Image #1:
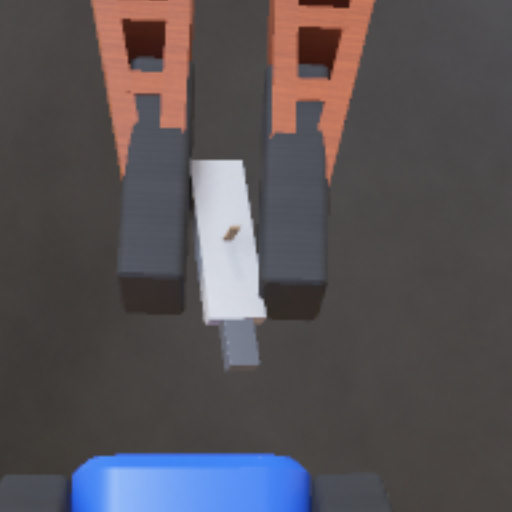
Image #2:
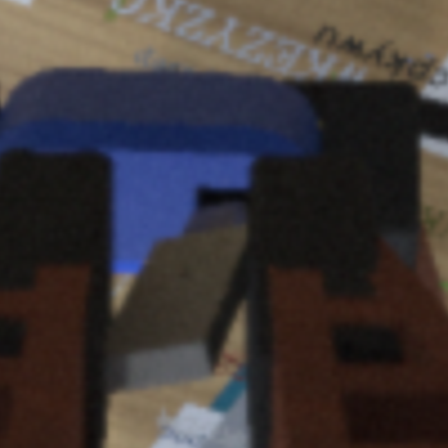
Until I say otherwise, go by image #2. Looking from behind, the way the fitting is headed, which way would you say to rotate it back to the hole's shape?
Clockwise.

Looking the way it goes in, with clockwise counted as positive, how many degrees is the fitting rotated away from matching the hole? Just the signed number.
-15.1

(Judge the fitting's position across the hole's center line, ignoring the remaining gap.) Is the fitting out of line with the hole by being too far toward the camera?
Yes

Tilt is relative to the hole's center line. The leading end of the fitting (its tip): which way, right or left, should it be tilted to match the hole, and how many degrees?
Left, 7.0°

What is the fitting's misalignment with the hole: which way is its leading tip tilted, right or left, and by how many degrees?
Right, 7.0 degrees

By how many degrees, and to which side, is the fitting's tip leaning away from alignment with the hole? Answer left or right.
7.0 degrees, right

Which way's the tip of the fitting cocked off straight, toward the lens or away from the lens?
Away

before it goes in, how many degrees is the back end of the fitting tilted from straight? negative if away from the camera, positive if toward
+1.9°

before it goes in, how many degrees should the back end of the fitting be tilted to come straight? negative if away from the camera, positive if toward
-1.9°

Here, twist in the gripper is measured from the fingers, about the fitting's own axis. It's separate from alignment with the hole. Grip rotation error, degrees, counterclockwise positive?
+14.8°
